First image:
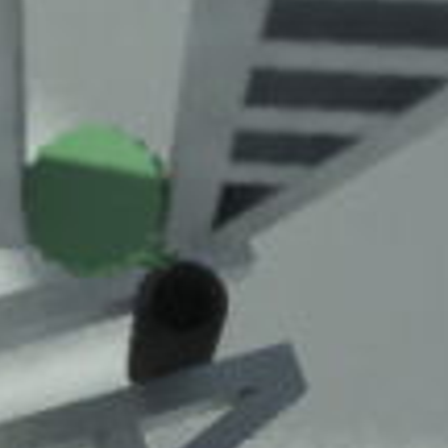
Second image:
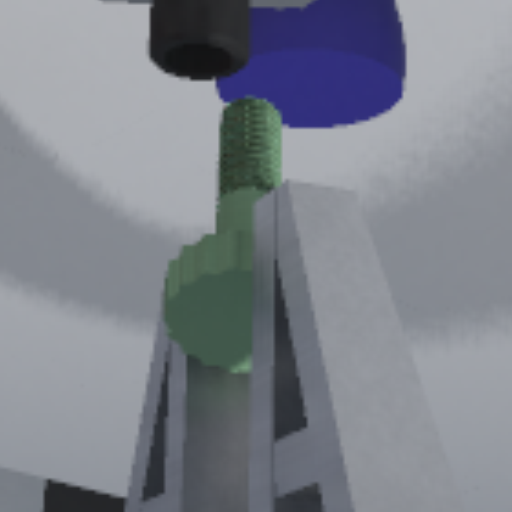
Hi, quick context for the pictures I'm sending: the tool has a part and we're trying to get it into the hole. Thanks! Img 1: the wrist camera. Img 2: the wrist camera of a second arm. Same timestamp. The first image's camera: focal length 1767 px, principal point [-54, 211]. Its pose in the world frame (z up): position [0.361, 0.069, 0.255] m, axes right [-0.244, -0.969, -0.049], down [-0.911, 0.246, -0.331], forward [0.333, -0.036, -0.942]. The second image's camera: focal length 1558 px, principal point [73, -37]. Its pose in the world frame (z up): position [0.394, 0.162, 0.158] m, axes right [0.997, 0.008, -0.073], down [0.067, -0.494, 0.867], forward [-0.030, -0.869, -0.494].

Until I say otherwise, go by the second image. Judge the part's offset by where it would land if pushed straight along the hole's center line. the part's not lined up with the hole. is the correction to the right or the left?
to the left
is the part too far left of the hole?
no
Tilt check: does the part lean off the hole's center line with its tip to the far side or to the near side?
Far side
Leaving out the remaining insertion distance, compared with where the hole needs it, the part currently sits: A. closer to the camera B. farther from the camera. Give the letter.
A
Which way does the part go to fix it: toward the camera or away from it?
Away from the camera, 1.0 mm.
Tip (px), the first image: [157, 243]
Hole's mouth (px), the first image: [182, 301]
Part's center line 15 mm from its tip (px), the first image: [108, 210]
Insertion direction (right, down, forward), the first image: [0.06, 0.33, 0.94]
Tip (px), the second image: [250, 117]
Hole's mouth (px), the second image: [198, 59]
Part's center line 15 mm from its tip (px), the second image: [247, 263]
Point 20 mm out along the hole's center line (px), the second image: [190, 291]
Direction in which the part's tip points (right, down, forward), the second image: [0.10, -0.64, 0.76]
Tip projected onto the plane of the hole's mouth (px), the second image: [251, 56]
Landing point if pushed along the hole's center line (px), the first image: [154, 262]
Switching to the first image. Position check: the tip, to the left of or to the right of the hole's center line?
Left
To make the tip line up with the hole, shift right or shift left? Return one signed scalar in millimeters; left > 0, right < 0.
-3.1
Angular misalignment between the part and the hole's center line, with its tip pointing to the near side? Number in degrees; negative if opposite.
-11
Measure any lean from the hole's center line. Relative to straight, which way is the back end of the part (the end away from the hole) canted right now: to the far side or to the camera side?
Camera side
